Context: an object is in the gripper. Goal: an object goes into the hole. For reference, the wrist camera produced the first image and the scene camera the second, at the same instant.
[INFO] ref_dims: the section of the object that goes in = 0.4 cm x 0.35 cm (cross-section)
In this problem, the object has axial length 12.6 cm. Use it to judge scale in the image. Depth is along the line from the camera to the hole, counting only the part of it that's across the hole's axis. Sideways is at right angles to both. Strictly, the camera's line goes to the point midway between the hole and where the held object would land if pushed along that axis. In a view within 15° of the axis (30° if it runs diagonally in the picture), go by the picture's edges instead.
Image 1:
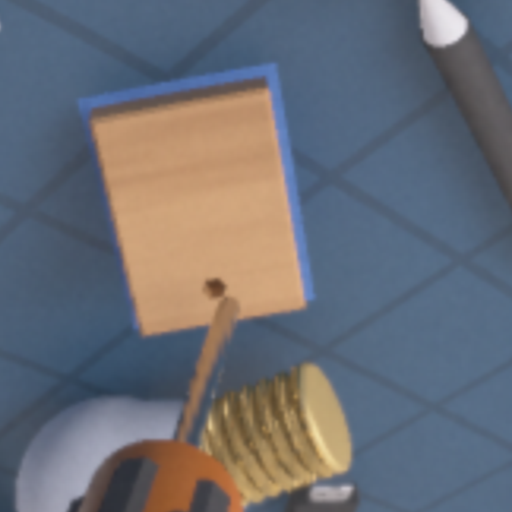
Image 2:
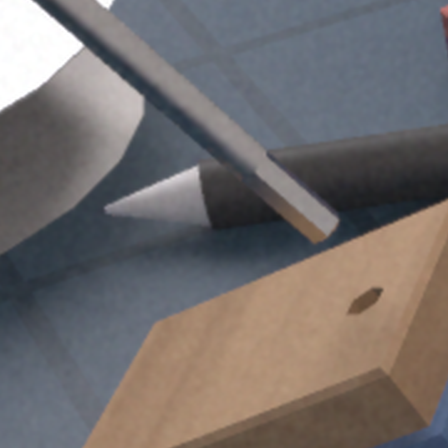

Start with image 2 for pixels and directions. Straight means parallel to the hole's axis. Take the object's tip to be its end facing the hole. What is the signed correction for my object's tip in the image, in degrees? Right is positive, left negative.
-10.8°
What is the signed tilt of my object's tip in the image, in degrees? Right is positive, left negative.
10.8°
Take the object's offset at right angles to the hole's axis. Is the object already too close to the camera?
No
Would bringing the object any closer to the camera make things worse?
No
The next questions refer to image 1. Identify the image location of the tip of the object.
(229, 305)
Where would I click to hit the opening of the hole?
(214, 288)
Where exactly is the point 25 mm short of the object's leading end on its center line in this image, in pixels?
(212, 358)
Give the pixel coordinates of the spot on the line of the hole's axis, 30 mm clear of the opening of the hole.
(218, 370)
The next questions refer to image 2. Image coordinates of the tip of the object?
(327, 229)
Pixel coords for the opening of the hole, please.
(365, 301)
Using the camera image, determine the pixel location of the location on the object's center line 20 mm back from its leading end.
(172, 94)
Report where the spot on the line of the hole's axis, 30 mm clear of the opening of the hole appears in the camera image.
(177, 61)
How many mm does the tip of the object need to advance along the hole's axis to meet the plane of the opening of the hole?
7.6 mm
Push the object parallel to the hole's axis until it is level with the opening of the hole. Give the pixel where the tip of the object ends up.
(371, 286)
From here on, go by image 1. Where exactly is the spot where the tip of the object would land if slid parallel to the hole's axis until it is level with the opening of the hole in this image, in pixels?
(228, 286)
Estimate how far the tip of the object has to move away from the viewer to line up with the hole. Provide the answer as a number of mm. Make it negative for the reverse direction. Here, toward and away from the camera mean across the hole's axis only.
+0.3
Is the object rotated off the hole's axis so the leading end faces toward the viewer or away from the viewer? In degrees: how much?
7.5 deg away
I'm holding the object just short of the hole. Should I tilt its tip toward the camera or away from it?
Toward the camera.
